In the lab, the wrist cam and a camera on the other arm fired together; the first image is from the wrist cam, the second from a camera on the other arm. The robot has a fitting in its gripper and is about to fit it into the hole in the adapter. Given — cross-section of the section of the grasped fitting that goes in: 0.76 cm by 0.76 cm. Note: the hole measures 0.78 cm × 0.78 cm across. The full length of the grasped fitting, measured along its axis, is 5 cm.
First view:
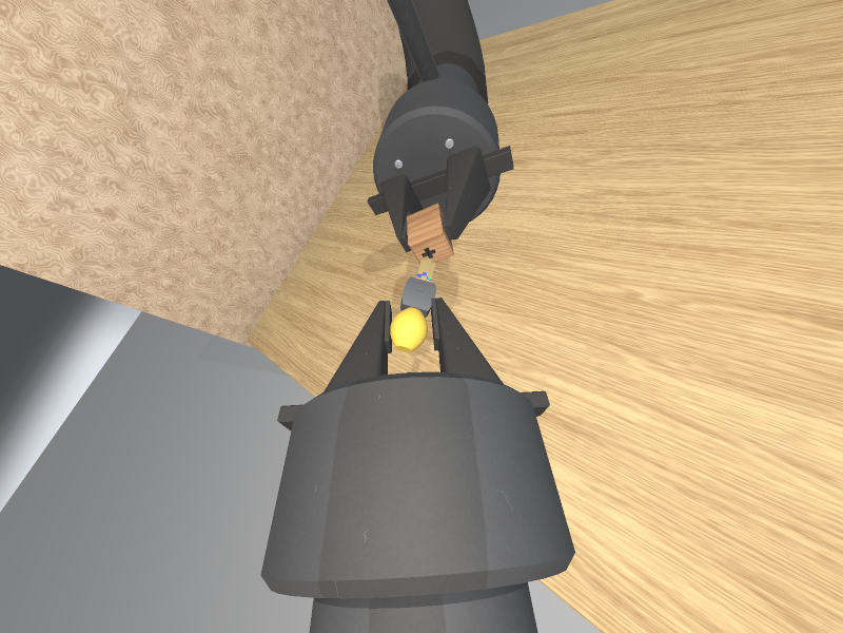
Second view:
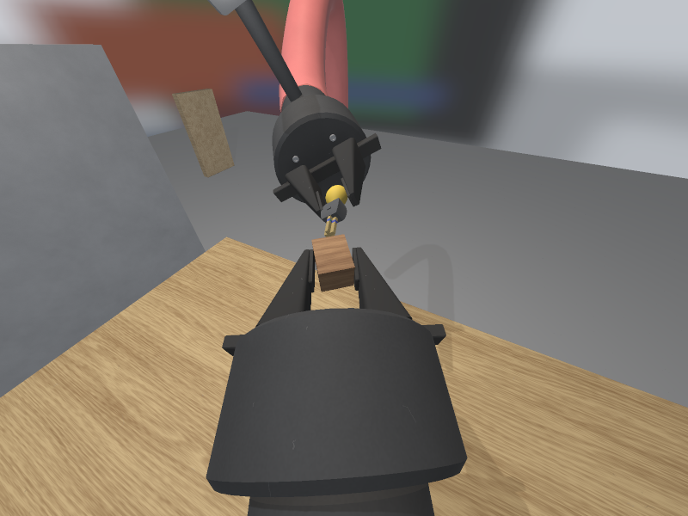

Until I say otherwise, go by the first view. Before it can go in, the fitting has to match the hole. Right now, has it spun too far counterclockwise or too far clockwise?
clockwise
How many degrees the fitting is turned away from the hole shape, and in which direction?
34.0° clockwise
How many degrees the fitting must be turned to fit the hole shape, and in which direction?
34.0° counterclockwise
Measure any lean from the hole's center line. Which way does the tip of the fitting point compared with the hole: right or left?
Right
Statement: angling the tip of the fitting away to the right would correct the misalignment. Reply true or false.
false
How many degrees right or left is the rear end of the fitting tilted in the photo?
17.1° left.
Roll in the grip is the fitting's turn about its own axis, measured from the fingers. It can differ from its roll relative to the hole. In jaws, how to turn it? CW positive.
-9.5°
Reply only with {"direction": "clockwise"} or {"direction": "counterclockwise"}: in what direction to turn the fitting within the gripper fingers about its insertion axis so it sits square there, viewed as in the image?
{"direction": "counterclockwise"}
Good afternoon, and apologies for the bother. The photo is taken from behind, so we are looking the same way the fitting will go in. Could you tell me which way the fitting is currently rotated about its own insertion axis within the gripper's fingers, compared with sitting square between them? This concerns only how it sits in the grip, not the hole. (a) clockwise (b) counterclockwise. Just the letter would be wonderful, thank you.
a
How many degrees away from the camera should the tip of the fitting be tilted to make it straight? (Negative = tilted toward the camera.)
7.2°
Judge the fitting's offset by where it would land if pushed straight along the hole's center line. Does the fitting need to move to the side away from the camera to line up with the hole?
Yes
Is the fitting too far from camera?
No
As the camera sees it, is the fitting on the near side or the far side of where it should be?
the near side
